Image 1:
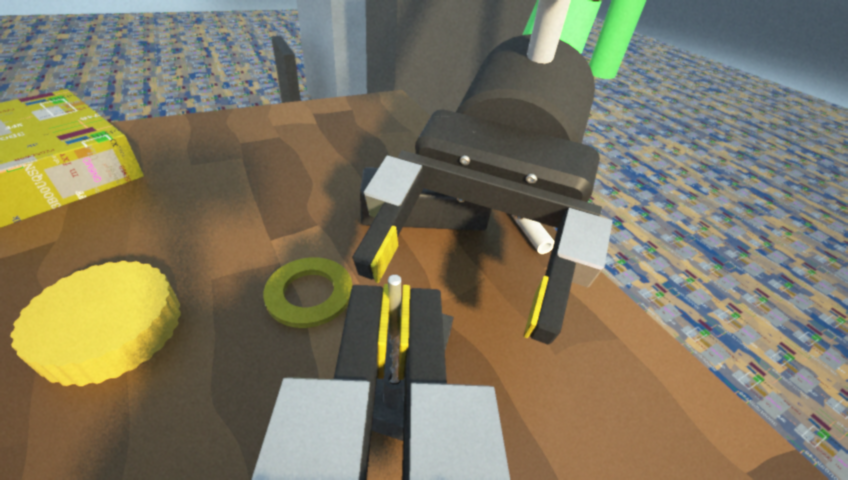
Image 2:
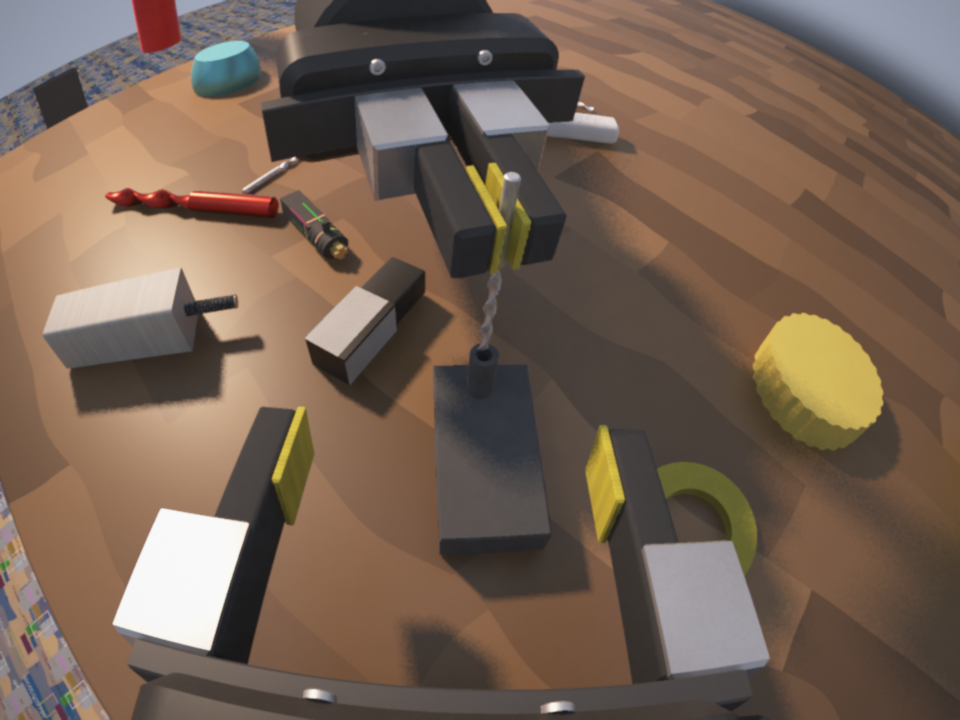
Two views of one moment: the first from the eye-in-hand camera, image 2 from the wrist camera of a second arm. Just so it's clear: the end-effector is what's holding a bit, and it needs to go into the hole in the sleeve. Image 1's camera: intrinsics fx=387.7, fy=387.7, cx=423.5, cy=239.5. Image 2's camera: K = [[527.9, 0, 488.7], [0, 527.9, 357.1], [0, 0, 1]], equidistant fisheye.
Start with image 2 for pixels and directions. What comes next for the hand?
Move the bit 0.7 mm to the right and 1.4 mm toward the viewer. Then push it straight in.
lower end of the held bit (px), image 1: (394, 380)
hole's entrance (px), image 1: (394, 378)
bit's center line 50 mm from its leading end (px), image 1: (394, 300)
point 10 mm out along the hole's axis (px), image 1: (395, 365)
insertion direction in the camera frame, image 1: [-0.09, 0.74, 0.67]
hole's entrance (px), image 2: (484, 354)
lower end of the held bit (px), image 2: (482, 348)
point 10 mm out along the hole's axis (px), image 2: (487, 333)
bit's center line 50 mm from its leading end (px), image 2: (506, 211)
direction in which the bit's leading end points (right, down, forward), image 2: [-0.12, 0.62, 0.77]
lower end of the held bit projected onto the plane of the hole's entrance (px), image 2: (482, 350)
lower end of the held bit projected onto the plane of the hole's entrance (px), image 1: (394, 382)
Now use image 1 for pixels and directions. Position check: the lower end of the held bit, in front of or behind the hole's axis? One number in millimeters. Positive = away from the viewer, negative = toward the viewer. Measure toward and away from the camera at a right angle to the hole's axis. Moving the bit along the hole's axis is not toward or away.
-1.6
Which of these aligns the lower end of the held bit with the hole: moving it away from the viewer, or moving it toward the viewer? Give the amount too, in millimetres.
away, 1.6 mm
